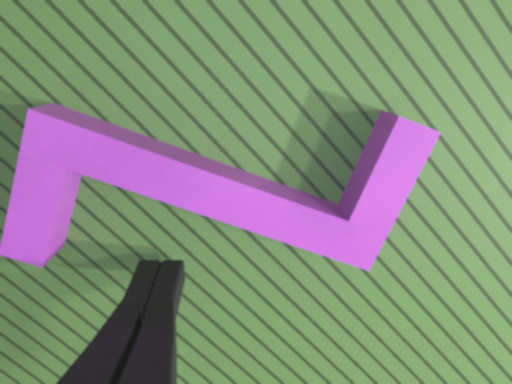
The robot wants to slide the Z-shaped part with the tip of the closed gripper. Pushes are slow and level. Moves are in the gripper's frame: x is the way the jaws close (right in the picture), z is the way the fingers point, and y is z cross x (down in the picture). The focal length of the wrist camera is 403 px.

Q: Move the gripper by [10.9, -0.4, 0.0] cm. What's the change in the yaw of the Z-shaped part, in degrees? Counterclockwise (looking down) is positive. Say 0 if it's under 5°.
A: 0

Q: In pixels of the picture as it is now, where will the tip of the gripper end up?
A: [413, 259]

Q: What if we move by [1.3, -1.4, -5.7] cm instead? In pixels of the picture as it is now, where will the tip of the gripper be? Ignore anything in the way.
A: [163, 344]
